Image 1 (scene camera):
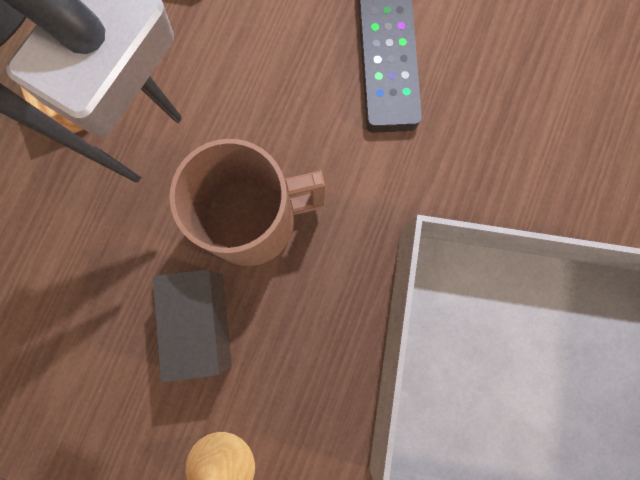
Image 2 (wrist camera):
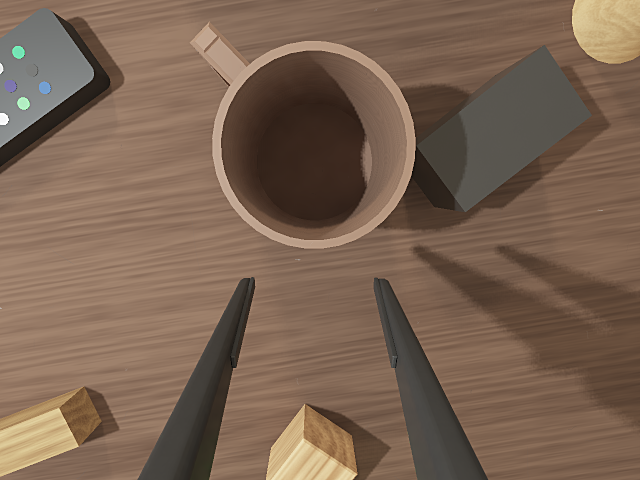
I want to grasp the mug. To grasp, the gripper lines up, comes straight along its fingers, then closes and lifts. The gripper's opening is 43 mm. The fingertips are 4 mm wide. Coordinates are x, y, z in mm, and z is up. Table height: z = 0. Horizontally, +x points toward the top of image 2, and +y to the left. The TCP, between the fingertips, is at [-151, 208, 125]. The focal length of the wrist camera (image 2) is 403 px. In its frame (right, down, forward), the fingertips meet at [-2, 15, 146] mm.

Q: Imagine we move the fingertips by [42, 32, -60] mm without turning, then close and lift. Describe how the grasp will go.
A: It's held firmly, and lifts cleanly.

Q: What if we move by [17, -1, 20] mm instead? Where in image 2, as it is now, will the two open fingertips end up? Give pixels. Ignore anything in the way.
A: [246, 242] and [386, 242]

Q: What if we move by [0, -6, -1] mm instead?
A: [270, 281] and [388, 281]

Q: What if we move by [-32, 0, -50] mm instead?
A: [271, 320] and [357, 321]

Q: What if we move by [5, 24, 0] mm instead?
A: [188, 269] and [308, 270]

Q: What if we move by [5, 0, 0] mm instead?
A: [254, 268] and [373, 269]

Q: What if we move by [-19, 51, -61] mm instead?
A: [174, 291] and [257, 291]

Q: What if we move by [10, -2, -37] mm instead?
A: [270, 240] and [366, 241]

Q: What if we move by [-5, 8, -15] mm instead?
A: [240, 285] and [347, 286]
